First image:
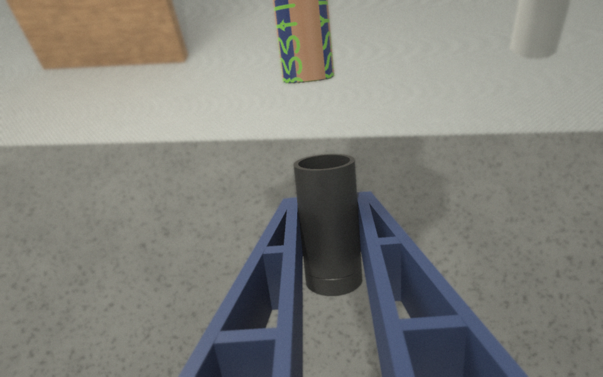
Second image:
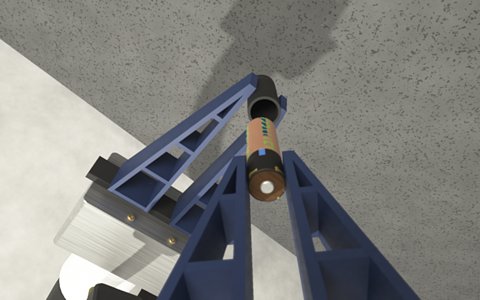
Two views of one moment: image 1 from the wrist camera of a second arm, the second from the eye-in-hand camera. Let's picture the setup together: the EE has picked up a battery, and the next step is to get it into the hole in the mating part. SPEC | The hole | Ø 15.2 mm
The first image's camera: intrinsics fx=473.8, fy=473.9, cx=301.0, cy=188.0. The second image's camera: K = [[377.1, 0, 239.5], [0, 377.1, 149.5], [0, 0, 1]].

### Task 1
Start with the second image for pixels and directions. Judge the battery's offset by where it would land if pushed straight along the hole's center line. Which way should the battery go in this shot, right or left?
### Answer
It should go right.
